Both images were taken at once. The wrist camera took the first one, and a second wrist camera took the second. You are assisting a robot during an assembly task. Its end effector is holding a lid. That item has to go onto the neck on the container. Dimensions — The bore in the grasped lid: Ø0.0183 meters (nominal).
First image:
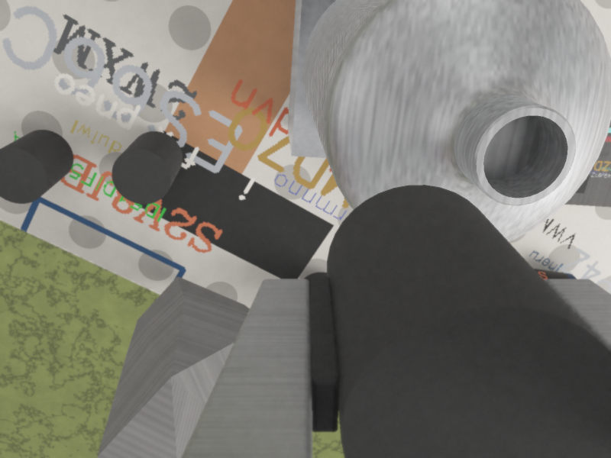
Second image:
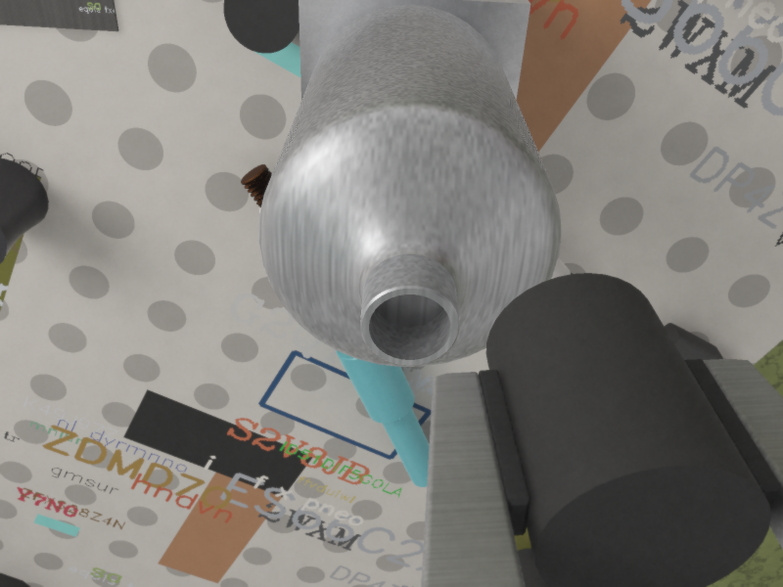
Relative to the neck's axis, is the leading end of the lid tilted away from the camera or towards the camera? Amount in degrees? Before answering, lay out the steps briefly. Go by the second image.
Leading end at (570, 341)
30 mm back along its center line: (646, 531)
If it were straight, that would be at (630, 526)
The difference has a component of 8.0 px away from the camera
At about 6.2 px/mm, that's 8.0 / 6.2 = 1.3 mm
Its back end leans asin(1.3 / 30) = 2° that way, so its leading end points towards the camera
Answer: towards, 2°
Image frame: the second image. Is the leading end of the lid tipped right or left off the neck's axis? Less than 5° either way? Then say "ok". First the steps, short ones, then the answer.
Leading end at (570, 341)
30 mm back along its center line: (646, 531)
If it were straight, that would be at (630, 526)
The difference has a component of 16.2 px right
At about 10.23 px/mm, that's 16.2 / 10.23 = 1.6 mm
Its back end leans asin(1.6 / 30) = 3° that way, so its leading end points left
Answer: ok
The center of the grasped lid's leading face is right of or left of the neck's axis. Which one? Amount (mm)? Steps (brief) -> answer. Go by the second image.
Leading end at (570, 341), neck at (409, 328)
Gap along the axis ≈ 16.9 mm
Pushed straight on, it lands at (548, 275)
Its miss has a component of 144.7 px right
Scale that way ≈ 6.19 px/mm
Offset = 144.7 / 6.19 = 23.4 mm
Answer: right, 23.4 mm
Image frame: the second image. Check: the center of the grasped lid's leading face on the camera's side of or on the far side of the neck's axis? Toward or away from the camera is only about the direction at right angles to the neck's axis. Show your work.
The second image: leading end at (570, 341), neck at (409, 328)
The first image: leading end at (411, 265), neck at (525, 158)
Let g be the gap along the axis, d the offset away from the second image's camera, and s the offset to the right in the second image
s ≈ 23.4 mm
In the second image it looks 2.0 mm out along the axis: 0.6 g + 0.79 d - 0.14 s = 2.0
In the first image it looks -3.6 mm out along the axis: 0.5 g - 0.55 d - 0.67 s = -3.6
Solving: g = 17.2 mm, d = -6.4 mm
Answer: camera's side
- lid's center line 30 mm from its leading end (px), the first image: (477, 419)
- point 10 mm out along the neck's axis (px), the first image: (556, 177)
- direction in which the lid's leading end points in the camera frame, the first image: [0.00, -0.37, 0.93]
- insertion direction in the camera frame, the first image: [-0.06, -0.40, 0.92]
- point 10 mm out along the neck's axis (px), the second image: (410, 367)
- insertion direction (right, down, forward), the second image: [0.02, -0.56, 0.83]
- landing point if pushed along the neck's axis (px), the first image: (386, 218)
